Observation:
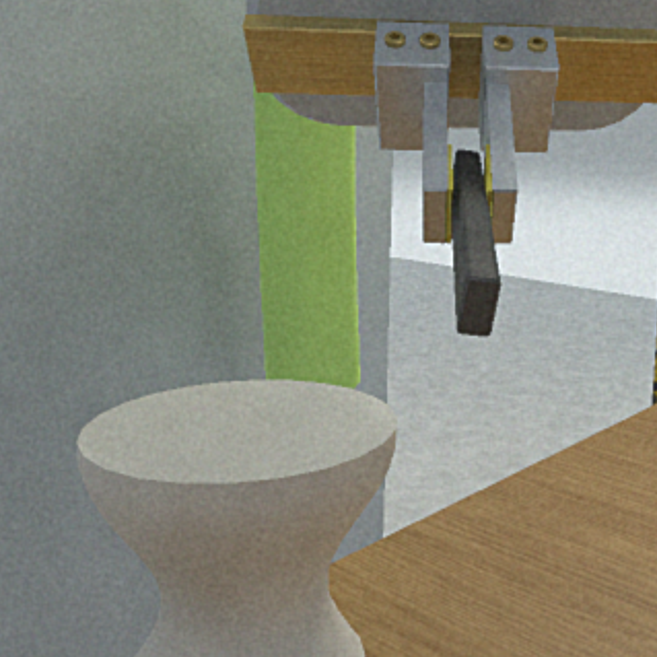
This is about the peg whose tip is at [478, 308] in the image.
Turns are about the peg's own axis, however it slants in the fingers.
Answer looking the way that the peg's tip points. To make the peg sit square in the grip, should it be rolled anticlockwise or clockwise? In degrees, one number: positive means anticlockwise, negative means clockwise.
-8

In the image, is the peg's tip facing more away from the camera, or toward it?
toward

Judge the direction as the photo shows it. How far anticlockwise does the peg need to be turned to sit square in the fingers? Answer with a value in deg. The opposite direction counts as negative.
8

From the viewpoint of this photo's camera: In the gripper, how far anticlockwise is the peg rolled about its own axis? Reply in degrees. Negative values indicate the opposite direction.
-8

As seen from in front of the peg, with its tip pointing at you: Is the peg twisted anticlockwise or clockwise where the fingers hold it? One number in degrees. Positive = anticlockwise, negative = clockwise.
-8
